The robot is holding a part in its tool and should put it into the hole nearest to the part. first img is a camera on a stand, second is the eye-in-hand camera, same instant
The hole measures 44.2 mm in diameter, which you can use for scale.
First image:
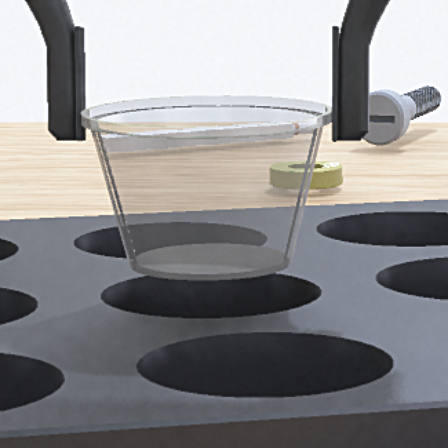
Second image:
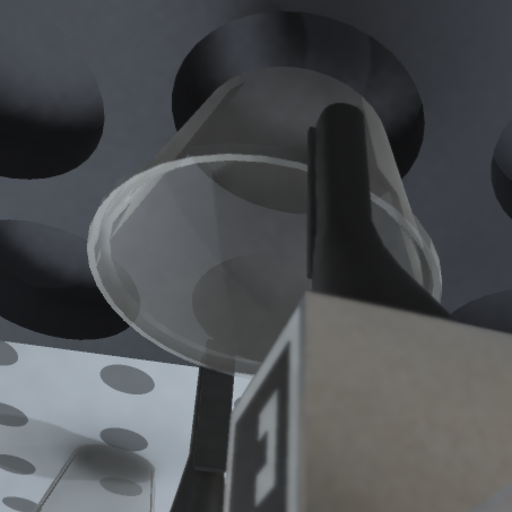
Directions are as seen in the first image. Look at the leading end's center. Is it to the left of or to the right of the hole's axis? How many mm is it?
0 mm
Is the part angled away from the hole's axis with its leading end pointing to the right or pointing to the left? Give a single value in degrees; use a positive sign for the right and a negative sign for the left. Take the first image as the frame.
0
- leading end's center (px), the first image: (210, 263)
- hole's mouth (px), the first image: (211, 292)
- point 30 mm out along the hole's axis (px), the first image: (207, 142)
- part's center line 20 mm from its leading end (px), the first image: (208, 162)
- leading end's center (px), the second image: (291, 147)
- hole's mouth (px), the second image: (296, 125)
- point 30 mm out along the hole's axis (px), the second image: (269, 254)
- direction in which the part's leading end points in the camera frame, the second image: [0.12, -0.71, 0.70]
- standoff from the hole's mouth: 6 mm
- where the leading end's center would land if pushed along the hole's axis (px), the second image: (296, 125)
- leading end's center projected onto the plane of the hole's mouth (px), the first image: (211, 292)
